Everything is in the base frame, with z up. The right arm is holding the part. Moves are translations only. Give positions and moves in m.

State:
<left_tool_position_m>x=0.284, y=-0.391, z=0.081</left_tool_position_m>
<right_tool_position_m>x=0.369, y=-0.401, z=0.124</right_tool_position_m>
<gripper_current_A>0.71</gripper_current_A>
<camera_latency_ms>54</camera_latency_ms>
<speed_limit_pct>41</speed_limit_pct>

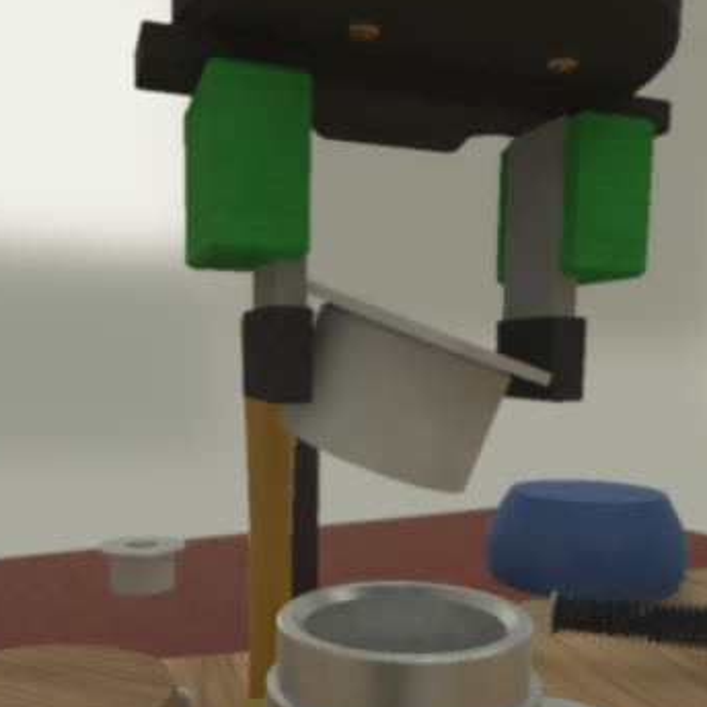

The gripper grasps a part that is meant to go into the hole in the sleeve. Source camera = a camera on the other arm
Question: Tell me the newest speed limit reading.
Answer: 41%
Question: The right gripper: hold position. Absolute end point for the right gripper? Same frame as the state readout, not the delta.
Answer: x=0.369, y=-0.401, z=0.124
